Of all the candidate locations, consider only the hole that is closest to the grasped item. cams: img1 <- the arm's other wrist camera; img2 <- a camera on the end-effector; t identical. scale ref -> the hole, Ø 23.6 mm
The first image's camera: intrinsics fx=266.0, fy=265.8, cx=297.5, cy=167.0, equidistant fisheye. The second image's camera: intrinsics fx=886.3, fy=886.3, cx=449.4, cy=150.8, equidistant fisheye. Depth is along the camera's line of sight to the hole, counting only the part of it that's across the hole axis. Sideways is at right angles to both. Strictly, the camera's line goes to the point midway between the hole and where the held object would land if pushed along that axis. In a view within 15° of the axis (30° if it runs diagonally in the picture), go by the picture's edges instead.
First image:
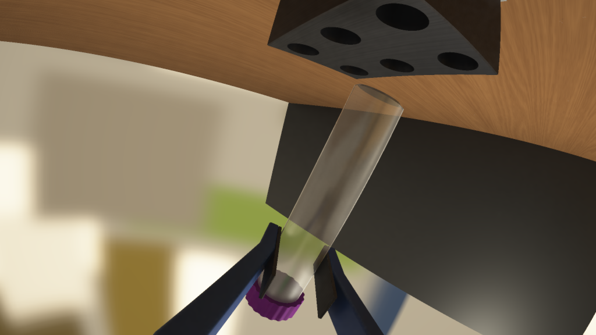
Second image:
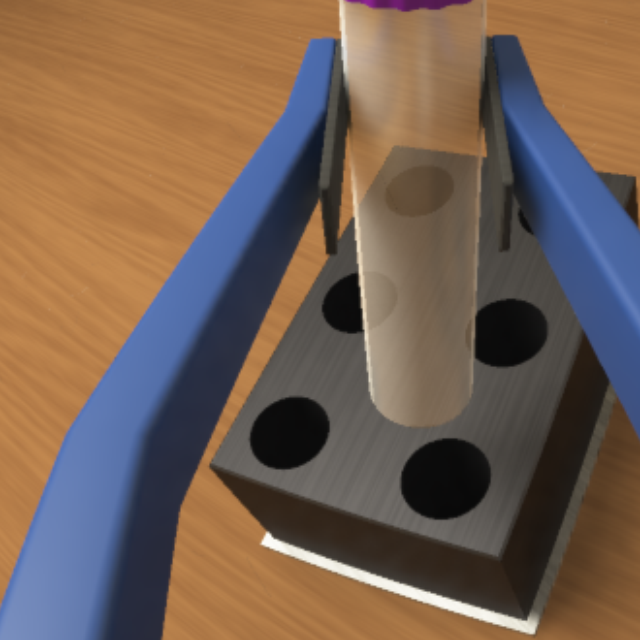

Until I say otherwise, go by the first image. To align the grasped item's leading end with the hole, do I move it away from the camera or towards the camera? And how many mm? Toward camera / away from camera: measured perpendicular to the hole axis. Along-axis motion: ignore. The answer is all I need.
Towards, 3.8 mm
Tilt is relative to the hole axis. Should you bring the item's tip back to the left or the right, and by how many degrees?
The left, 12.8°
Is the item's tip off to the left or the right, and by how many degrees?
The right, 12.8°
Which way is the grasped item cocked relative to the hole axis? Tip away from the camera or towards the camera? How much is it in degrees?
Towards, 1.3 deg
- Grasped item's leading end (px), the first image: [379, 95]
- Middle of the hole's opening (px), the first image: [402, 18]
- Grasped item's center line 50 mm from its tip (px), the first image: [326, 200]
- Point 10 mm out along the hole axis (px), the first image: [399, 37]
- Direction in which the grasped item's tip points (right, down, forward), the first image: [0.43, -0.88, -0.20]
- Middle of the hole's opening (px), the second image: [445, 478]
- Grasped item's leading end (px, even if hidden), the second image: [421, 389]
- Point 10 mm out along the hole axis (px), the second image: [437, 460]
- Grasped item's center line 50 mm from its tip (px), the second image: [417, 222]
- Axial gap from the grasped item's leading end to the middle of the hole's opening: 36.2 mm
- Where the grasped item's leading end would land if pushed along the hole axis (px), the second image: [452, 461]
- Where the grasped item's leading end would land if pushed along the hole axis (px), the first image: [394, 20]
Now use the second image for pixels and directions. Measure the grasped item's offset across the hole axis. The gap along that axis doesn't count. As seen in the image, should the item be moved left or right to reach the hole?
Left
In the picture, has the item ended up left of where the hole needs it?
No
